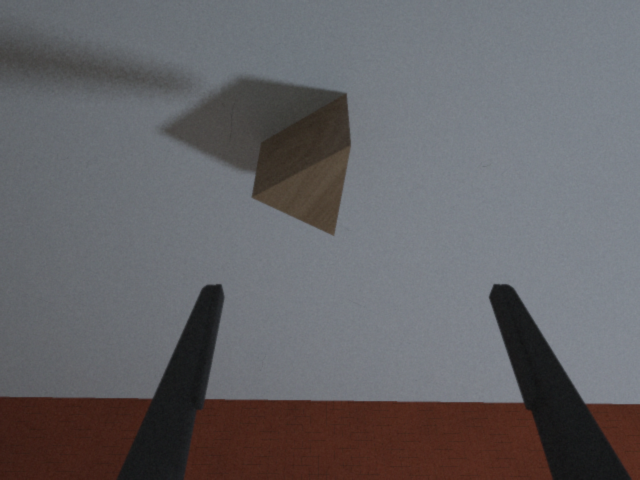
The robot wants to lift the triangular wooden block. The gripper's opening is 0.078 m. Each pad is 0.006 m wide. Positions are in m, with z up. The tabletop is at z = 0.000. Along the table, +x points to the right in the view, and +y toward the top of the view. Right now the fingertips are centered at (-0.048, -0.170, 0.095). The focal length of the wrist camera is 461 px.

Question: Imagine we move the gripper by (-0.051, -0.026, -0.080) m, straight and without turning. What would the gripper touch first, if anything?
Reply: The triangular wooden block

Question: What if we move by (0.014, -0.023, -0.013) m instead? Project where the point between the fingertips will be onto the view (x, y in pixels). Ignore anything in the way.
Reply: (392, 303)

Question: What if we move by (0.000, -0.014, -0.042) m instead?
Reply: (348, 227)

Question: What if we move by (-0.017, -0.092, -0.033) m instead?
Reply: (307, 359)

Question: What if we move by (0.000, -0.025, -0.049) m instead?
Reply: (346, 236)

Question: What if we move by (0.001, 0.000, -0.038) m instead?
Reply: (352, 206)

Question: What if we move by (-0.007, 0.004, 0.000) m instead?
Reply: (331, 280)

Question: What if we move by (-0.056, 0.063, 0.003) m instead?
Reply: (85, 87)

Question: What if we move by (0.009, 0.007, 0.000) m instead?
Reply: (391, 272)
